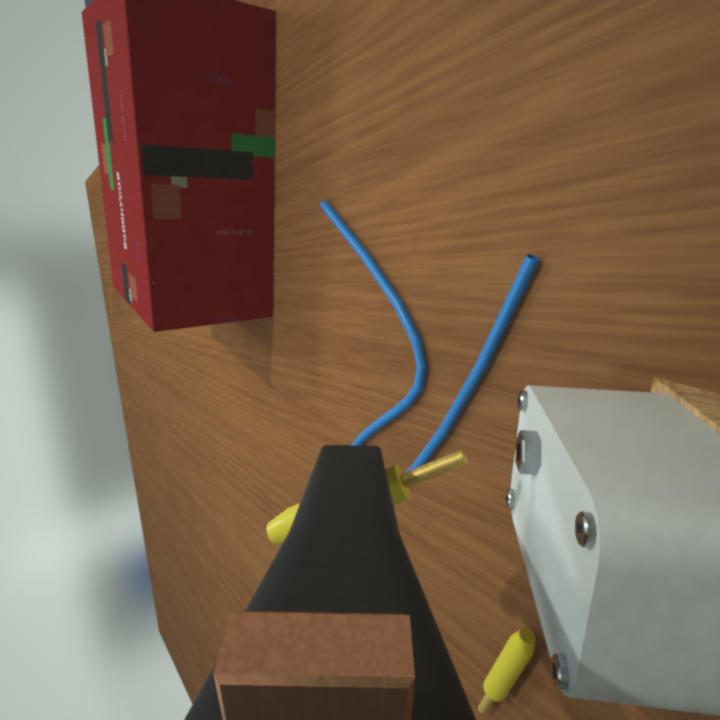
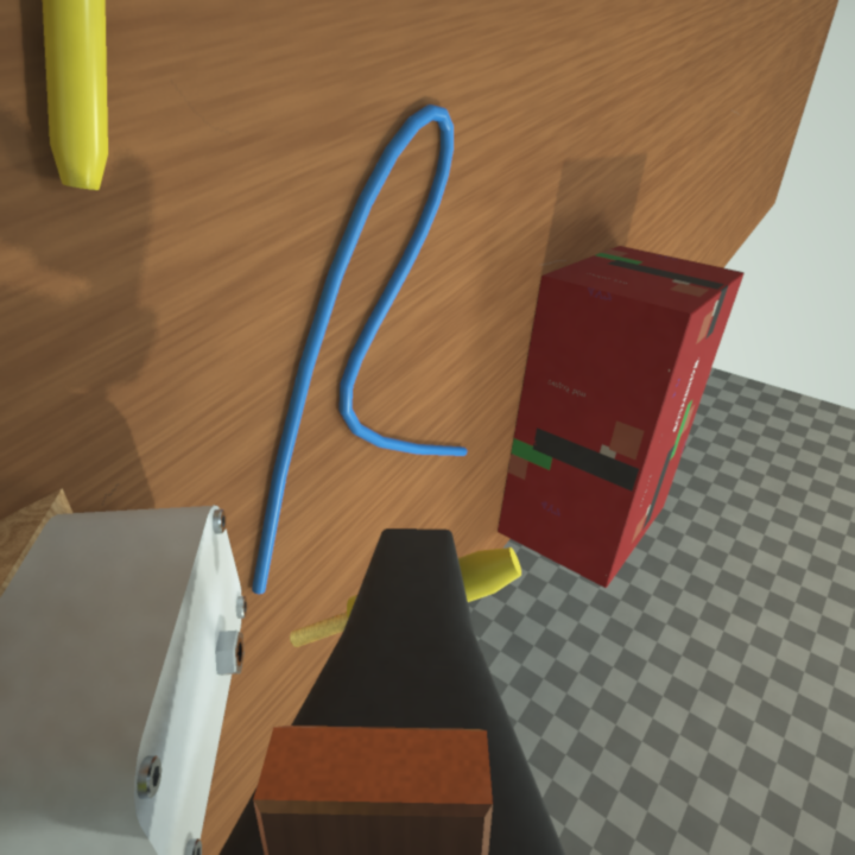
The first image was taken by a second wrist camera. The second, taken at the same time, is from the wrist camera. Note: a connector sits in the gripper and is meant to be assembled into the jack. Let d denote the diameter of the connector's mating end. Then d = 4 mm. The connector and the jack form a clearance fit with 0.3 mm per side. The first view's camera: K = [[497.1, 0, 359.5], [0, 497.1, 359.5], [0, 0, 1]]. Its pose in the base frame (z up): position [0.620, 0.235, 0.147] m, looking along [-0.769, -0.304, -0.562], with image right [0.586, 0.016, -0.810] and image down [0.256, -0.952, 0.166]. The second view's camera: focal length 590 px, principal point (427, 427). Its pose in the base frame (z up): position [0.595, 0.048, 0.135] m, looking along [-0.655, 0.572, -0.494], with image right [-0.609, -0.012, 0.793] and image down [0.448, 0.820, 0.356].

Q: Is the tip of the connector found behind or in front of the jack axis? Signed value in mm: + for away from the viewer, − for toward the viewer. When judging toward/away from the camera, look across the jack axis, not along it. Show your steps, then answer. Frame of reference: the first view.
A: The first view: leading end at (465, 456), jack at (518, 451)
The second view: leading end at (293, 639), jack at (239, 652)
Let g be the gap along the axis, d the offset away from the first view's camera, and s the offset downward in the first view
s ≈ 2.2 mm
In the first view it looks 13.1 mm out along the axis: 0.98 g + 0.2 d = 13.1
In the second view it looks -1.9 mm across the axis (down is positive): -0.99 d - 0.14 s = -1.9
Solving: g = 13.0 mm, d = 1.6 mm
So: 1.6

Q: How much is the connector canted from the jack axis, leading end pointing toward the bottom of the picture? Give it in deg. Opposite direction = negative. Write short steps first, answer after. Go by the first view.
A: Leading end at (465, 456)
50 mm back along its center line: (297, 523)
If it were straight, that would be at (278, 442)
The difference has a component of 81.8 px toward the bottom of the picture
At about 3.75 px/mm, that's 81.8 / 3.75 = 21.8 mm
Its rear end leans asin(21.8 / 50) = 26° that way, so its leading end points toward the top of the picture
So: -26

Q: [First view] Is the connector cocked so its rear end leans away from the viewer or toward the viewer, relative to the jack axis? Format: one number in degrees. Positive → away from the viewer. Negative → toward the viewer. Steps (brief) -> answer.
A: If it were straight, the connector would be seen about 84° from end-on
It's seen about 94° from end-on
Its rear end leans 94 - 84 = 10° away from the viewer, so its leading end points toward the viewer
So: 10

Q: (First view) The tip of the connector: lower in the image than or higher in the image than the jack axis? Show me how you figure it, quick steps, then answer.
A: Leading end at (465, 456), jack at (518, 451)
Gap along the axis ≈ 13.0 mm
Pushed straight in, it lands at (517, 460)
Its miss has a component of 8.6 px toward the bottom of the picture
Scale that way ≈ 3.98 px/mm
Offset = 8.6 / 3.98 = 2.2 mm
So: lower

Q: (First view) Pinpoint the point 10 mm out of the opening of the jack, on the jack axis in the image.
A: (478, 448)

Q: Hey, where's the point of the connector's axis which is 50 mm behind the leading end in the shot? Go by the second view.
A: (482, 573)

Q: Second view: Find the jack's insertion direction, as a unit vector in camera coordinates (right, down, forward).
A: [-1.00, 0.05, -0.09]

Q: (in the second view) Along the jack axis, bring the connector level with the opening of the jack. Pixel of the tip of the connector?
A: (238, 643)
